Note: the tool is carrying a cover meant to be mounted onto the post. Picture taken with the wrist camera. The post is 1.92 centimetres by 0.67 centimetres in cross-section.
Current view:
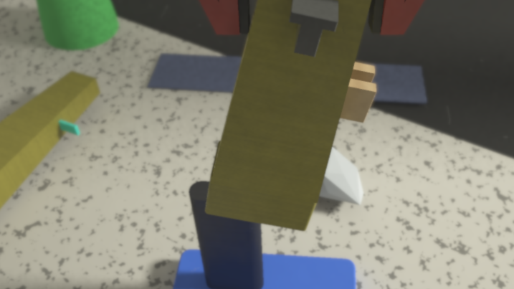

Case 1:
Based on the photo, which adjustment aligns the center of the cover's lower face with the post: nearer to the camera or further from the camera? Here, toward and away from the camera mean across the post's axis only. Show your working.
Leading end at (258, 203), post at (224, 191)
Gap along the axis ≈ 8.8 mm
Pushed straight on, it lands at (259, 225)
Its miss has a component of 37.1 px nearer to the camera
Scale that way ≈ 3.05 px/mm
Offset = 37.1 / 3.05 = 12.2 mm
So: Further

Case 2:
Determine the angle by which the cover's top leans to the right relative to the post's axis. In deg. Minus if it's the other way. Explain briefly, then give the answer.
Leading end at (258, 203)
50 mm back along its center line: (303, 31)
If it were straight, that would be at (249, 26)
The difference has a component of 53.2 px to the right
At about 5.66 px/mm, that's 53.2 / 5.66 = 9.4 mm
Its top leans asin(9.4 / 50) = 11° that way, so its leading end points to the left
So: 11

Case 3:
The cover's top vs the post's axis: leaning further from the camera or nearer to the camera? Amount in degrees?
Nearer, 2°

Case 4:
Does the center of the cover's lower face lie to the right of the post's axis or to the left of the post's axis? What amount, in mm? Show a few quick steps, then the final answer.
Leading end at (258, 203), post at (224, 191)
Gap along the axis ≈ 8.8 mm
Pushed straight on, it lands at (259, 225)
Its miss has a component of 32.1 px to the right
Scale that way ≈ 3.85 px/mm
Offset = 32.1 / 3.85 = 8.3 mm
So: Right, 8.3 mm

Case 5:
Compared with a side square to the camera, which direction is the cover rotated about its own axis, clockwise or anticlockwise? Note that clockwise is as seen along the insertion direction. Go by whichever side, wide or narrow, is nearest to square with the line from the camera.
Anticlockwise

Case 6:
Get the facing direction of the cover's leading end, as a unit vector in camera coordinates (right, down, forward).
[-0.19, 0.69, 0.70]

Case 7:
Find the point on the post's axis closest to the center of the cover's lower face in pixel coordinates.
(221, 169)
